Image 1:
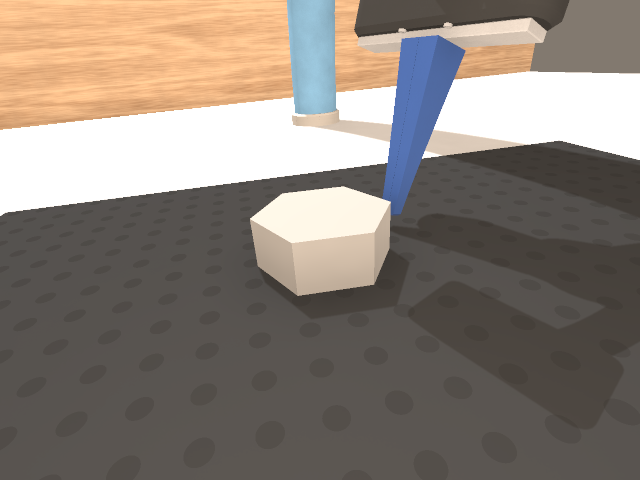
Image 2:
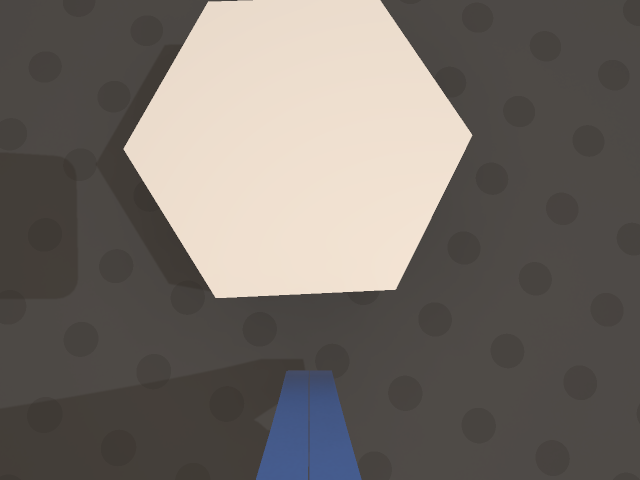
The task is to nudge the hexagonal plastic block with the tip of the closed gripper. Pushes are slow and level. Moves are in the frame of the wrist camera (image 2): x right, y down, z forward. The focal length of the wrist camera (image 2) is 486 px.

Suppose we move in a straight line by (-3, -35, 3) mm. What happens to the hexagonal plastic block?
It slides along with almost no turn.

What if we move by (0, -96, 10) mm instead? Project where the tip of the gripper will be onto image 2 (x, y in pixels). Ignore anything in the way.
(309, 49)

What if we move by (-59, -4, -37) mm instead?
(9, 416)
